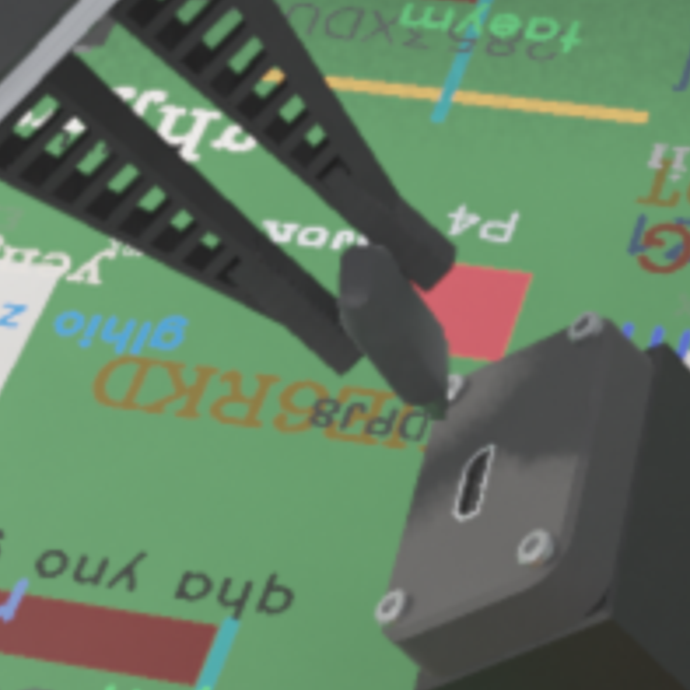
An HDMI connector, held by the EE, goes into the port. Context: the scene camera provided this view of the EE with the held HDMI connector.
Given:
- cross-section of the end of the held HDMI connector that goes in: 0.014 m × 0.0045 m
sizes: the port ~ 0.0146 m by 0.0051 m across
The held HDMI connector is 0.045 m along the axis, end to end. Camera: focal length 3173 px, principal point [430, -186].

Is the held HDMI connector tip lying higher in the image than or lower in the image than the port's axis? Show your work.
Tip at [436, 383], port at [473, 484]
Gap along the axis ≈ 12.7 mm
Pushed straight in, it lands at [483, 428]
Its miss has a component of 47.3 px toward the top of the picture
Scale that way ≈ 5.8 px/mm
Offset = 47.3 / 5.8 = 8.2 mm
So: Higher

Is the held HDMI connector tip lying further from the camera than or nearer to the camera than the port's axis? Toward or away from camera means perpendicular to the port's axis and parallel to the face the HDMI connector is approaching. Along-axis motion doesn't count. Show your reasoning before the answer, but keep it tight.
Tip at [436, 383], port at [473, 484]
Gap along the axis ≈ 12.7 mm
Pushed straight in, it lands at [483, 428]
Its miss has a component of 30.5 px further from the camera
Scale that way ≈ 2.81 px/mm
Offset = 30.5 / 2.81 = 10.9 mm
So: Further

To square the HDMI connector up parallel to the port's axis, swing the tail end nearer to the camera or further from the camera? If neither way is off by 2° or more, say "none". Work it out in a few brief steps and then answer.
If it were straight, the HDMI connector would be seen about 63° from end-on
It's seen about 29° from end-on
Its tail end leans 63 - 29 = 34° nearer to the camera, so its tip points further from the camera
So: Further

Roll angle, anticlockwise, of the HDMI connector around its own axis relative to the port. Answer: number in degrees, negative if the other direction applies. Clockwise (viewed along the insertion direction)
-3

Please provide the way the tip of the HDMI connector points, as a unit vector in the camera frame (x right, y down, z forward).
[0.29, 0.53, 0.79]

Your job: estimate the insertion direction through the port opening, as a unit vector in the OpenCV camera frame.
[0.64, 0.68, 0.35]
